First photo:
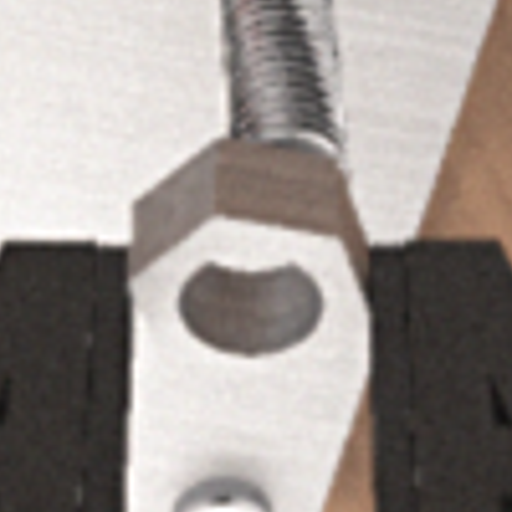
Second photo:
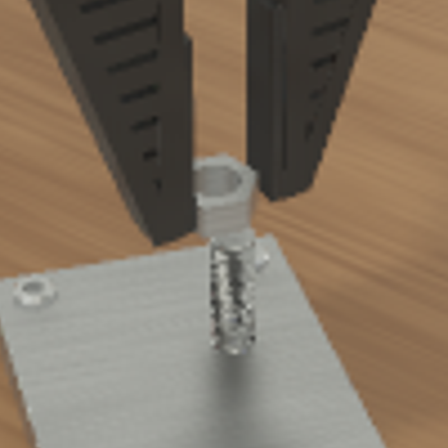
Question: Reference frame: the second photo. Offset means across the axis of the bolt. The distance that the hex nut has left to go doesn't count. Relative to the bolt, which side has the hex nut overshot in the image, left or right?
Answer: Left
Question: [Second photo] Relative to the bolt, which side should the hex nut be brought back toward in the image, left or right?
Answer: Right
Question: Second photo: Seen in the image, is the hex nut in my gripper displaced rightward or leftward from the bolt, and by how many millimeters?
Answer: Leftward, 2.1 mm
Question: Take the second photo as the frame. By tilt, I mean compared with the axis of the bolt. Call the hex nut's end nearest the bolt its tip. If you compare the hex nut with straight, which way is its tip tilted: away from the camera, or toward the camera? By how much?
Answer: Away from the camera, 4.7 degrees
